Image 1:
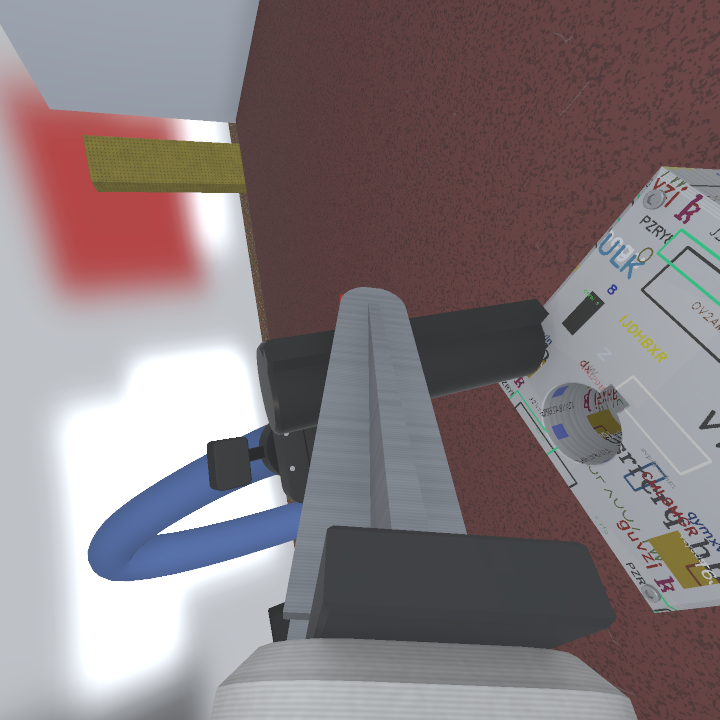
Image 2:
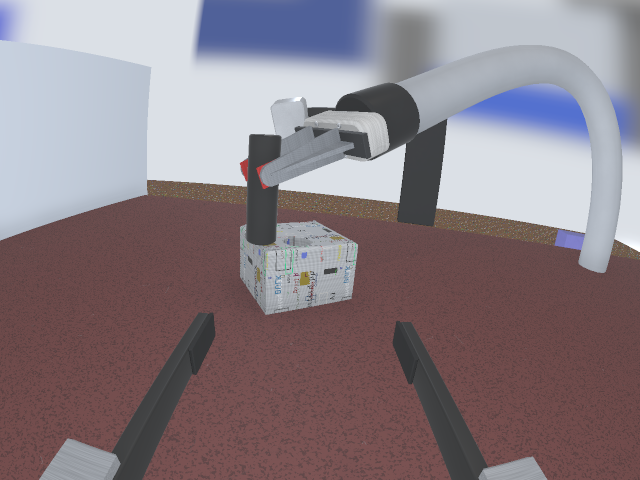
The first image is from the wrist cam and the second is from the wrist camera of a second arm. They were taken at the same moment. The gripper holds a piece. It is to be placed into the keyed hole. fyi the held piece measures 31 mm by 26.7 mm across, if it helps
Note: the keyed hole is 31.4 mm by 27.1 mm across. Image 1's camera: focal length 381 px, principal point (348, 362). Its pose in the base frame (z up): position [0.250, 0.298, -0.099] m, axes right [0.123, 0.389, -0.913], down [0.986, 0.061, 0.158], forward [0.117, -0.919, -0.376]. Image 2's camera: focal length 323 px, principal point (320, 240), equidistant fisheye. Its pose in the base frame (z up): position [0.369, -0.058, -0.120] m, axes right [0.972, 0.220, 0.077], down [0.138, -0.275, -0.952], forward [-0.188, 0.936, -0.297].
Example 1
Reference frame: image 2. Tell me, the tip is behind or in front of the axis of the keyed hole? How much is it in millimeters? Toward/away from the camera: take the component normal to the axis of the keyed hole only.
In front, 9.6 mm
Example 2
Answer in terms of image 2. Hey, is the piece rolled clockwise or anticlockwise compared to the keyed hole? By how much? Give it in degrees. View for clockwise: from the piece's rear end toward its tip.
0 deg
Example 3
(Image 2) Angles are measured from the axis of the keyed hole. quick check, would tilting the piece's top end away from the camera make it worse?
no
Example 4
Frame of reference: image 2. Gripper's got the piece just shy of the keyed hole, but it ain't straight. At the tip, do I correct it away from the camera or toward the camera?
Toward
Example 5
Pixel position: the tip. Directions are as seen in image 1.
(517, 340)
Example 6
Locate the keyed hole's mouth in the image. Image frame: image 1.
(577, 423)
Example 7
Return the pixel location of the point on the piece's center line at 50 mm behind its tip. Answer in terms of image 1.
(395, 364)
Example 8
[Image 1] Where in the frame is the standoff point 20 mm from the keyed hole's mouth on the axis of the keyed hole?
(532, 438)
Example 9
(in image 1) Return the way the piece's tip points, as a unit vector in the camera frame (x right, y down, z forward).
[0.93, -0.17, 0.33]
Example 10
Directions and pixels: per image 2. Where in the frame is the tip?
(261, 240)
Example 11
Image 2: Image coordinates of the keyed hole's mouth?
(297, 241)
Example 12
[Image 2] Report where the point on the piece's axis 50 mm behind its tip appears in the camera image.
(262, 184)
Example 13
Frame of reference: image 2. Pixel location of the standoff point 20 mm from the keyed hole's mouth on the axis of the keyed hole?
(298, 220)
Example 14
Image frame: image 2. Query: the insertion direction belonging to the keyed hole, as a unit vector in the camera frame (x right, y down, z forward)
[-0.08, 0.95, 0.30]
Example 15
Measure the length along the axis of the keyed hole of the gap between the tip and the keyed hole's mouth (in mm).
2.6 mm
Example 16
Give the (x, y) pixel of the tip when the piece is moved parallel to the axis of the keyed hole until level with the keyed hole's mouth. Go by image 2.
(261, 243)
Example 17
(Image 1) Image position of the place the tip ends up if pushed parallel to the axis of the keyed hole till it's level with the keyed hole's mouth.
(522, 339)
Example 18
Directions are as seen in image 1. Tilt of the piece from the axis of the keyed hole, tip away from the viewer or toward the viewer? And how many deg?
Toward, 3 deg
